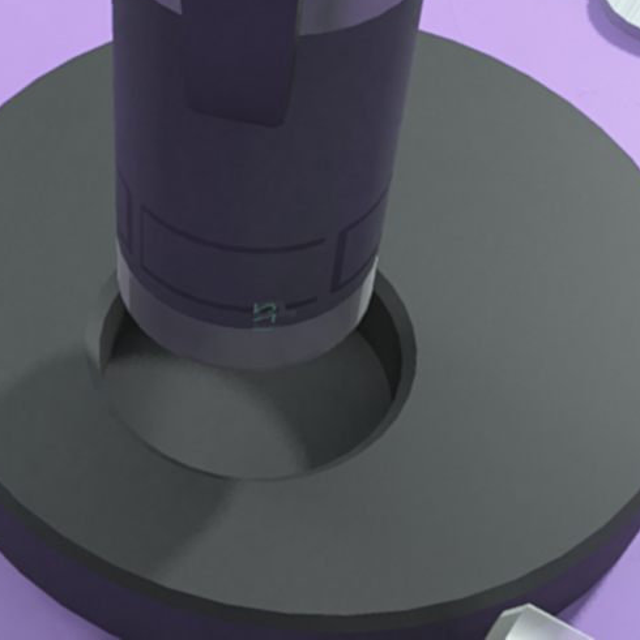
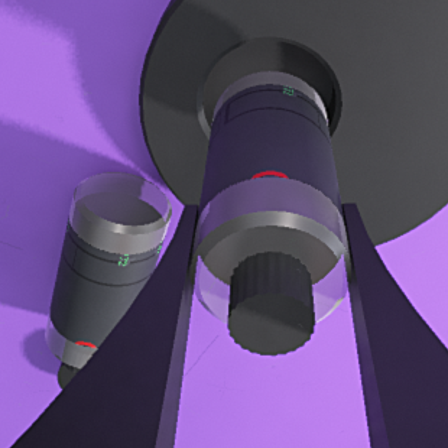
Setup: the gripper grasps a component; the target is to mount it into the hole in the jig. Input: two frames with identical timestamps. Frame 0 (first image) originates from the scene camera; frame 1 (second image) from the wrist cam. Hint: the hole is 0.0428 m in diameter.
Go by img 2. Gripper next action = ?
It's lined up and straight, so guide it straight in.
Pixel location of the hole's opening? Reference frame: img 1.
(251, 340)
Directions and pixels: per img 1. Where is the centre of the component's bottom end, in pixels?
(244, 278)
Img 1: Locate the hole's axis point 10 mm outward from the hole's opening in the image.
(255, 295)
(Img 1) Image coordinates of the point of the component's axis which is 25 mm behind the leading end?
(254, 146)
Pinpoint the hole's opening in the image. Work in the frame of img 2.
(269, 106)
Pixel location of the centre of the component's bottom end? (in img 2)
(269, 120)
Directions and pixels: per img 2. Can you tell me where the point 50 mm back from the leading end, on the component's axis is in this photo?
(270, 220)
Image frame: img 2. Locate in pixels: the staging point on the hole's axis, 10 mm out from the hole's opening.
(269, 121)
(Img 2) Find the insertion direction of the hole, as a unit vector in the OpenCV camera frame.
[-0.02, -0.54, 0.84]
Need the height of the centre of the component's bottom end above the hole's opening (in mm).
13.0 mm
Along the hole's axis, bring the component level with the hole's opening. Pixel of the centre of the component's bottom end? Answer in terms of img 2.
(269, 101)
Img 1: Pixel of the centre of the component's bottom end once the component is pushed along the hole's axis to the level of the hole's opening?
(239, 337)
